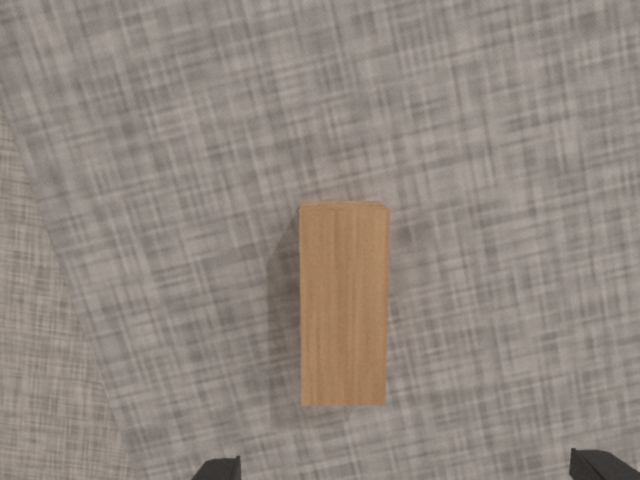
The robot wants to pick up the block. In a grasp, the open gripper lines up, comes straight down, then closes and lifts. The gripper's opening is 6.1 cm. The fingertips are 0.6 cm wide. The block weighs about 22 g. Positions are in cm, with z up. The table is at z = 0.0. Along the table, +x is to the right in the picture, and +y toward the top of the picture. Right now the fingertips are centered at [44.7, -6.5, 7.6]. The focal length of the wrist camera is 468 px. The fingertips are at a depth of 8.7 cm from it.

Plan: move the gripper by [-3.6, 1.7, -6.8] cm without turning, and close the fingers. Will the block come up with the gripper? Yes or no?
No

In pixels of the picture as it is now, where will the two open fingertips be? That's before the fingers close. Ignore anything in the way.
[161, 279] and [351, 275]

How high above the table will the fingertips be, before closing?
0.9 cm

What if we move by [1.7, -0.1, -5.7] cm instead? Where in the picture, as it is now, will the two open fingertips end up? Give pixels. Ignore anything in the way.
[327, 347] and [526, 342]
